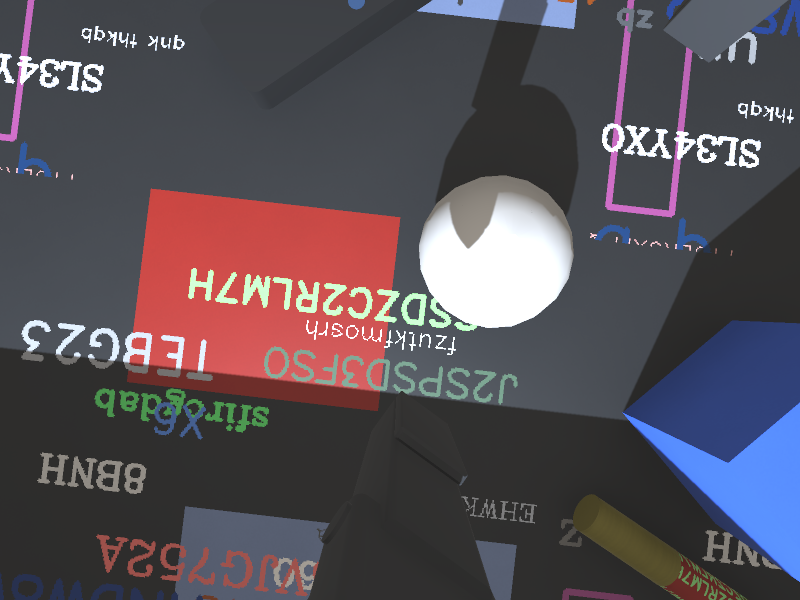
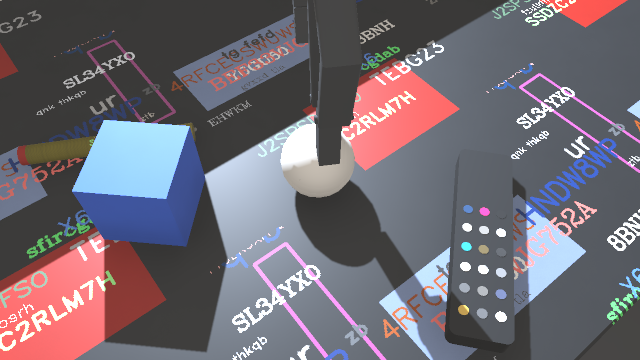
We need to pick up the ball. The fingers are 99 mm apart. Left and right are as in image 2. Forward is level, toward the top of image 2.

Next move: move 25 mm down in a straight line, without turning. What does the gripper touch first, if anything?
Nothing
